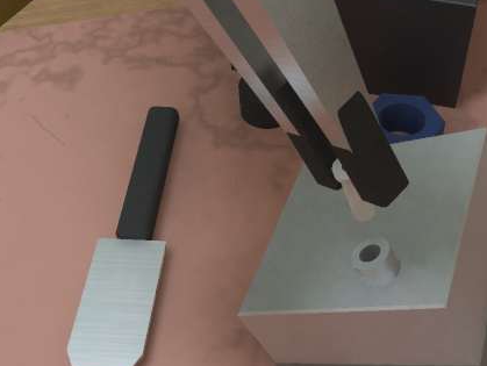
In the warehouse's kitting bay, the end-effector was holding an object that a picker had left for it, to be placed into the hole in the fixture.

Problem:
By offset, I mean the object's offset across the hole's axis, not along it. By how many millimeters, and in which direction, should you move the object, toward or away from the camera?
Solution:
1.9 mm toward the camera

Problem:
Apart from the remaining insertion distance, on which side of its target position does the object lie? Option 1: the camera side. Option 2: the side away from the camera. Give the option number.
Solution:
2

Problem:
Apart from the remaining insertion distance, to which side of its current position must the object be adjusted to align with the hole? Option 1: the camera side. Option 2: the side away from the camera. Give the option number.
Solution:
1

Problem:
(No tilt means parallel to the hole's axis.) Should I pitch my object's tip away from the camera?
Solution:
No.

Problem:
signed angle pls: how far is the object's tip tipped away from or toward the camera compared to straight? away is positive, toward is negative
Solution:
+16°

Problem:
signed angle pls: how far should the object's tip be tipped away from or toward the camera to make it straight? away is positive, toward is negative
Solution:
-16°

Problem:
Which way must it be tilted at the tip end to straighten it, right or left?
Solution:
right

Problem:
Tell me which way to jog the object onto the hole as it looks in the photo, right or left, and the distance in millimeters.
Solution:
Left, 4.7 millimeters

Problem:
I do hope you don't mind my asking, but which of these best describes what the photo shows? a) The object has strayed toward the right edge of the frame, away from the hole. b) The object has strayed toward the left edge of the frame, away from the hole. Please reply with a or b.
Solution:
a

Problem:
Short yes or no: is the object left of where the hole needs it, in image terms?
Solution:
No
